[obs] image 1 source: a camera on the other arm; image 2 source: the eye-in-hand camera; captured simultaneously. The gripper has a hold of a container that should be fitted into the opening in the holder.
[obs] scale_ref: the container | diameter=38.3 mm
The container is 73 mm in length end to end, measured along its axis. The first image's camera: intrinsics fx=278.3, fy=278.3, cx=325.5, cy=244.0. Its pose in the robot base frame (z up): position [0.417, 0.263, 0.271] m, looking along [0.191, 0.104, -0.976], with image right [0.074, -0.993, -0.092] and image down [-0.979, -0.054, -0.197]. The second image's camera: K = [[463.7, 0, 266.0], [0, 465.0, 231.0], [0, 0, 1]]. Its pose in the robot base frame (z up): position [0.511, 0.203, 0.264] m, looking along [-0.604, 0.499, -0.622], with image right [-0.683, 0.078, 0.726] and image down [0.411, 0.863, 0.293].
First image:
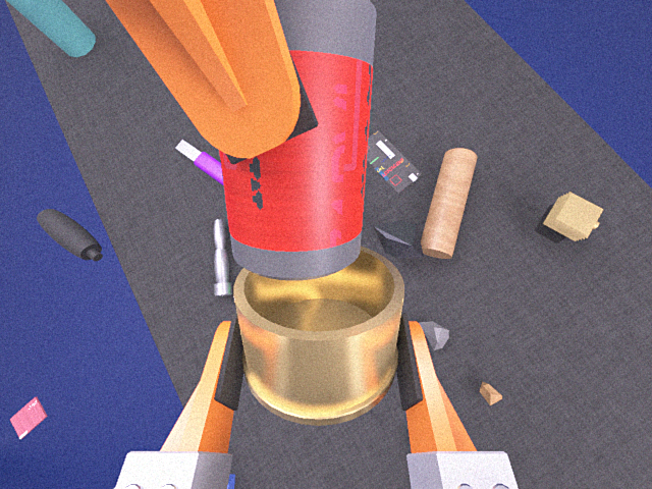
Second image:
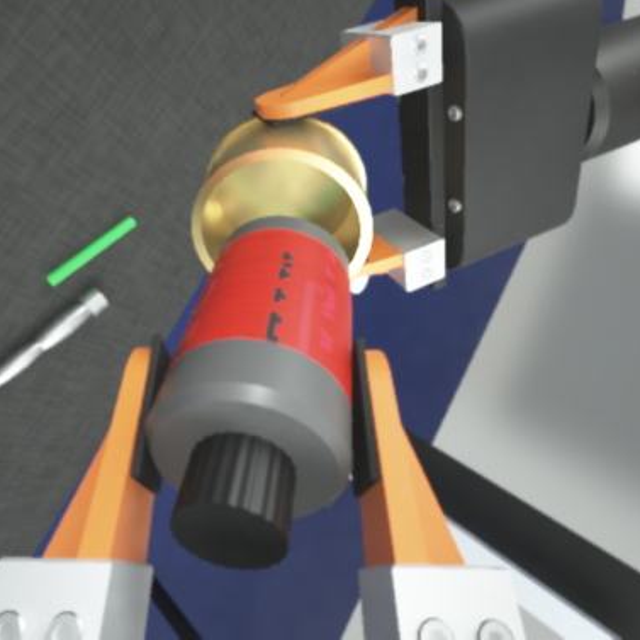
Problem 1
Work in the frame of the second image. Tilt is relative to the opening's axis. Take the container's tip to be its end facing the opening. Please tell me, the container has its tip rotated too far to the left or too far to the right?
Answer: Too far to the right.
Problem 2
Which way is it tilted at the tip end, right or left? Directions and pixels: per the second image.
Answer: right
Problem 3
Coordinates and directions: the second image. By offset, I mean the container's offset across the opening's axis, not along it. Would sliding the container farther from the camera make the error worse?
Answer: Yes
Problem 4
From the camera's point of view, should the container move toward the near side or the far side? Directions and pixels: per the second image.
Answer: Toward the near side.
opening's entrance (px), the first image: (319, 277)
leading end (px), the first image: (297, 252)
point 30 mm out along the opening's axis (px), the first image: (318, 187)
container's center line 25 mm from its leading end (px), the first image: (295, 170)
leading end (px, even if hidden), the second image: (283, 270)
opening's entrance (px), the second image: (280, 234)
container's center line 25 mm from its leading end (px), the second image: (271, 329)
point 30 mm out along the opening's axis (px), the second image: (274, 296)
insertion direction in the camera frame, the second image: [0.08, -0.50, 0.86]
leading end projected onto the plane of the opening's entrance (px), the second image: (285, 252)
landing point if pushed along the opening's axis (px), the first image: (299, 277)
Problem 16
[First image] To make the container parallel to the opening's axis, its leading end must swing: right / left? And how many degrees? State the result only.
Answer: 1 degree right
